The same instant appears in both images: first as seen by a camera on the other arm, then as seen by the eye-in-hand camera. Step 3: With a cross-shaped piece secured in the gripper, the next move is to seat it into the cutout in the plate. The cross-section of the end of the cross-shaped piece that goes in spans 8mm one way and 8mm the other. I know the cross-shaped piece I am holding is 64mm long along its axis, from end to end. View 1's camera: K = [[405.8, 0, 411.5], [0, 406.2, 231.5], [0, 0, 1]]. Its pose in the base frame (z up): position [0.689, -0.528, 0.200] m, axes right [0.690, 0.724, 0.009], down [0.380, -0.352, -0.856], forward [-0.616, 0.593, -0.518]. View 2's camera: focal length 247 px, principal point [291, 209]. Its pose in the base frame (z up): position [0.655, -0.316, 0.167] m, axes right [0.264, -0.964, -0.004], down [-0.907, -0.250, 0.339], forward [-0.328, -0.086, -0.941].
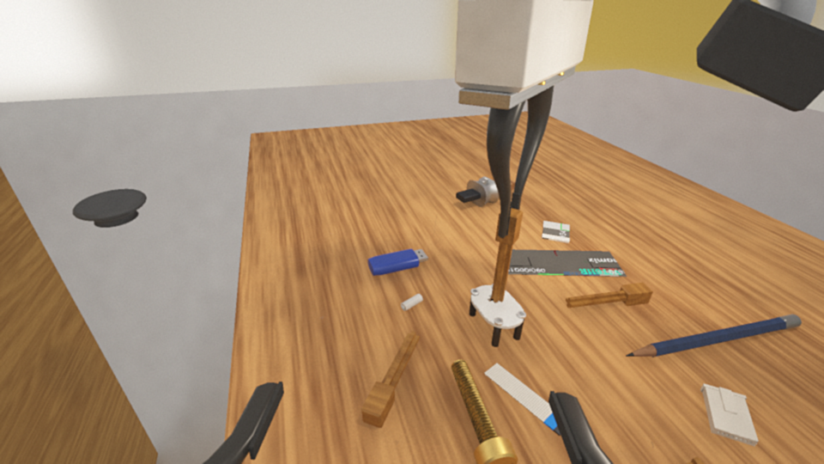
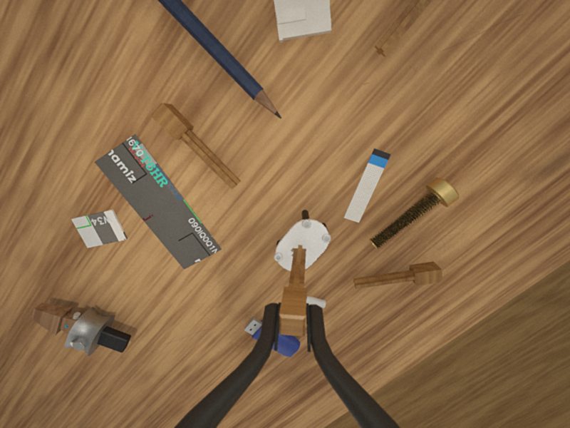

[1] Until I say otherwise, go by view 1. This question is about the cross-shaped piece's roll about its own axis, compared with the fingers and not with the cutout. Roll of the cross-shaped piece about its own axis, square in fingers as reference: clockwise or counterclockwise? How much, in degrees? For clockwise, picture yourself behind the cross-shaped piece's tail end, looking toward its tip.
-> 0°

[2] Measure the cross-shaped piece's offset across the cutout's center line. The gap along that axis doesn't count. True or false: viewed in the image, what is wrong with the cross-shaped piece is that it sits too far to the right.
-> True

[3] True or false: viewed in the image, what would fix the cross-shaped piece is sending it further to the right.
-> False

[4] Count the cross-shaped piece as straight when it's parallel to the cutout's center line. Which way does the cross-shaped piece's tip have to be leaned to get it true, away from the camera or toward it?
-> Away

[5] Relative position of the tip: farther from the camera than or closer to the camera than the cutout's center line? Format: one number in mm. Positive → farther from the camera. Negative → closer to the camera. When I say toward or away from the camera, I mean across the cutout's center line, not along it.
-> -3.1
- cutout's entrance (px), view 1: [493, 298]
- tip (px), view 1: [497, 299]
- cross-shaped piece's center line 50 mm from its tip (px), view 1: [508, 232]
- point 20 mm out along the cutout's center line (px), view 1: [496, 275]
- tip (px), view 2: [300, 250]
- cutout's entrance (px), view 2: [296, 252]
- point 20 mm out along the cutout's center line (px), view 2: [297, 269]
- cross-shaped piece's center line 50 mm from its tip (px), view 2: [294, 303]
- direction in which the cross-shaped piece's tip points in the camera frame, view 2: [0.09, -0.35, 0.93]
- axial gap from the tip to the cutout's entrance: 2.7 mm
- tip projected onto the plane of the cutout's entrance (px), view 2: [300, 248]
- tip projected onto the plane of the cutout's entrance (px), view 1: [496, 302]
